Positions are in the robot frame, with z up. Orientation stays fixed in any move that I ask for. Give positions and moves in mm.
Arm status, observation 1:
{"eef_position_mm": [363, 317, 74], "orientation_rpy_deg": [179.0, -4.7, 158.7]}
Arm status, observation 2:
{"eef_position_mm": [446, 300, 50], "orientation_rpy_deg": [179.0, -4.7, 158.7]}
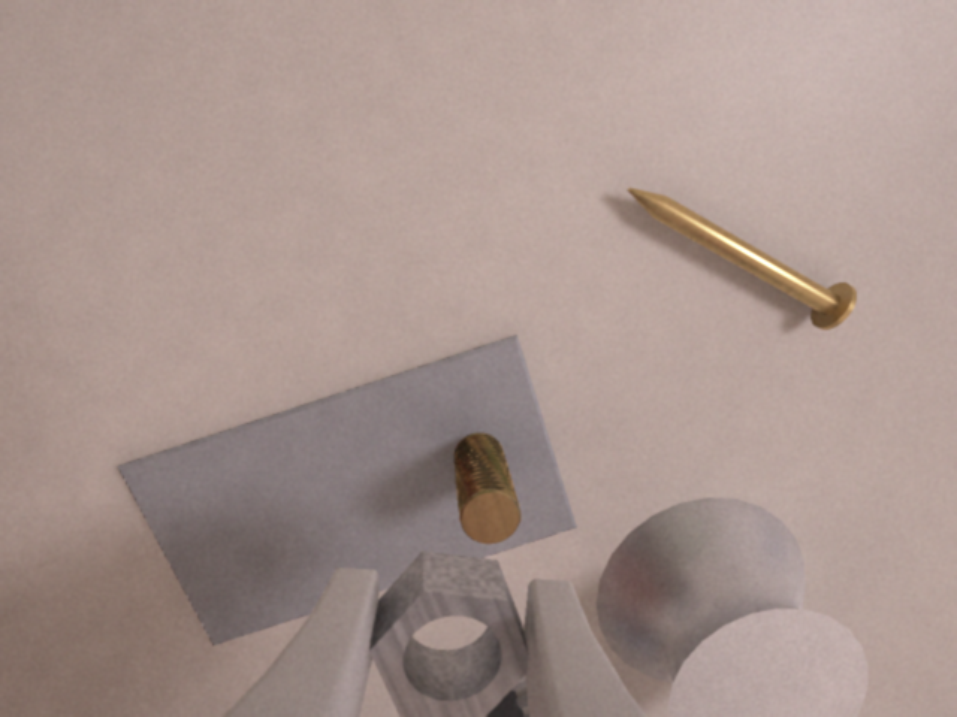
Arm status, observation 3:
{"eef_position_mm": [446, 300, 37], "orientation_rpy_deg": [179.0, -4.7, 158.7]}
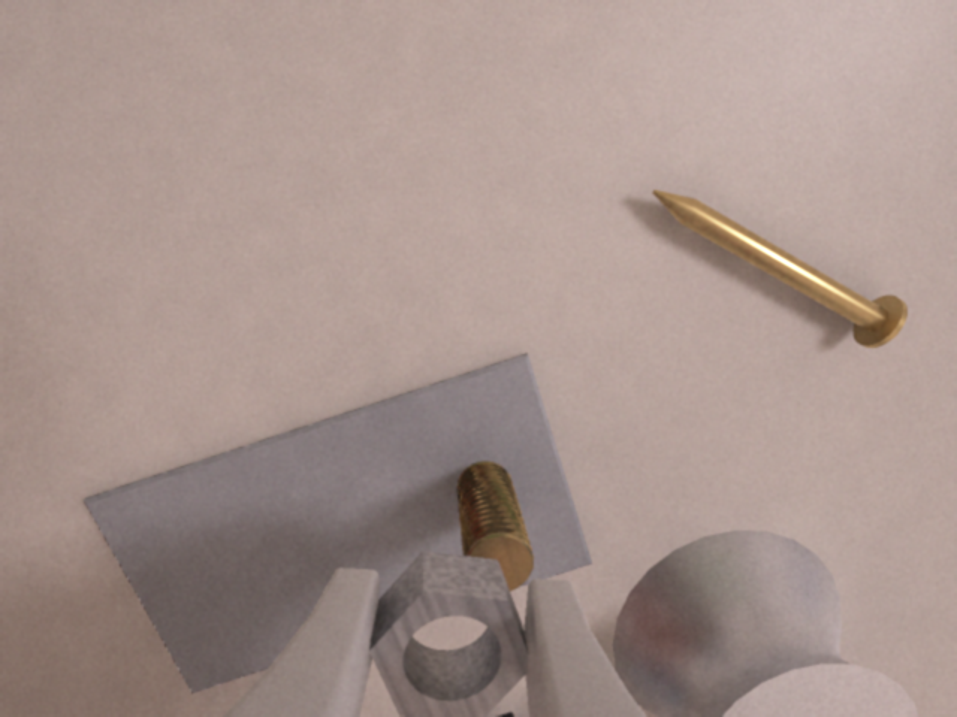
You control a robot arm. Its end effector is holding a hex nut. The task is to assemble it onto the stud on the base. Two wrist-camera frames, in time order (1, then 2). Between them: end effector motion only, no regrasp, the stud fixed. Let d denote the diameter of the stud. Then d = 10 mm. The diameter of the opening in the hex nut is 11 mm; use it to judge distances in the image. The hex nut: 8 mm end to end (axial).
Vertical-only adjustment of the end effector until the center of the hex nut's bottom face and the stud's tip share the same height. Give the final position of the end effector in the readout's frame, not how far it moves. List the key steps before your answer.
Now at [446, 300, 37]
Move by [0, 0, -10]
x: 446 + 0 = 446
y: 300 + 0 = 300
z: 37 - 10 = 27
=> [446, 300, 27]
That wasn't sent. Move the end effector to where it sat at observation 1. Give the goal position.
[363, 317, 74]
